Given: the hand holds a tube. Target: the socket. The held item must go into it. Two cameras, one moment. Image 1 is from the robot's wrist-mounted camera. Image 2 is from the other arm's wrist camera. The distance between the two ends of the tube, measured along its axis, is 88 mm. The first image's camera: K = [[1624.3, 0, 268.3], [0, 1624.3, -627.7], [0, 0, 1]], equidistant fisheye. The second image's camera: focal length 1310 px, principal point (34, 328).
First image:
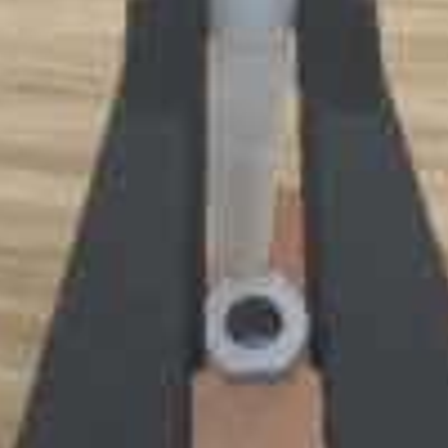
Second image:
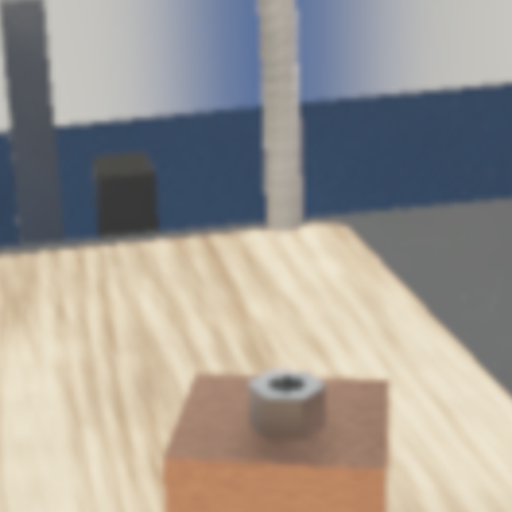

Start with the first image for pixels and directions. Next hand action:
Tilt the tube's rear end 5 degrees to the left, pivoting on its tip. Then push it straight in.
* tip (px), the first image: (238, 254)
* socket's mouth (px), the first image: (253, 322)
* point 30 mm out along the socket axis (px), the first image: (238, 258)
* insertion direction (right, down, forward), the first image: [0.05, 0.75, 0.66]
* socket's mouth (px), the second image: (286, 383)
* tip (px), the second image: (285, 227)
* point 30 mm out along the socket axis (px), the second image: (284, 242)
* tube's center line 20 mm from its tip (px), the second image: (281, 124)
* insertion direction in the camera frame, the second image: [0.08, 0.93, 0.37]
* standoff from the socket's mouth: 32.9 mm
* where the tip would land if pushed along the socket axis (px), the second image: (288, 383)
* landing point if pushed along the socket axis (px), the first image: (254, 325)
